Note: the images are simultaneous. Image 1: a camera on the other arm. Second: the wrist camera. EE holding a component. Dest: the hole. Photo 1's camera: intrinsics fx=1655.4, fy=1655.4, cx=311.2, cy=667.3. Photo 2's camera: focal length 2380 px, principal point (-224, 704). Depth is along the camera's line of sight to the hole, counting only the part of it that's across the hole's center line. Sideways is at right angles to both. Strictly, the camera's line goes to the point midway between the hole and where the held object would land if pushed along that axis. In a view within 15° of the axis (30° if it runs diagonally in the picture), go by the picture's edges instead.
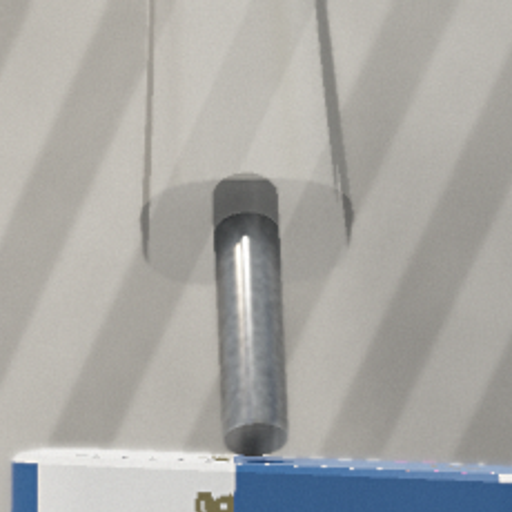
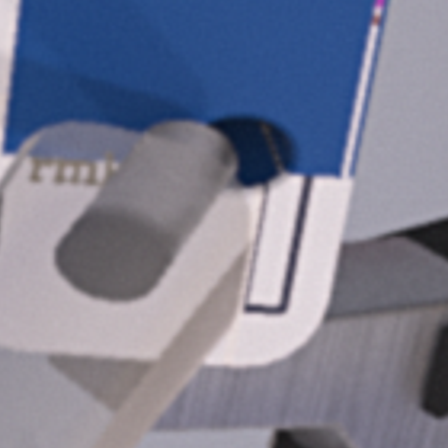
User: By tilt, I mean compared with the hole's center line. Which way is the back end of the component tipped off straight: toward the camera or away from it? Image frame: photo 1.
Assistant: The back end is tipped away from the camera.

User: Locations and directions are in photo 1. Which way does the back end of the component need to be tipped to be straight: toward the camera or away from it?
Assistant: The back end needs to be tipped toward the camera.

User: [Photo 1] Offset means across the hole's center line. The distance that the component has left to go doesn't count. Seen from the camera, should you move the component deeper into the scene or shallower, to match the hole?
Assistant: Shallower

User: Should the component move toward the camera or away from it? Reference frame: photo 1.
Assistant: toward

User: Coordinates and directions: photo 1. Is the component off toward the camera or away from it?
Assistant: away

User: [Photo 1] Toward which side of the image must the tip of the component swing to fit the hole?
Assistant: Left

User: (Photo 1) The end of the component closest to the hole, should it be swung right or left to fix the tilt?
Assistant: It should be swung left.
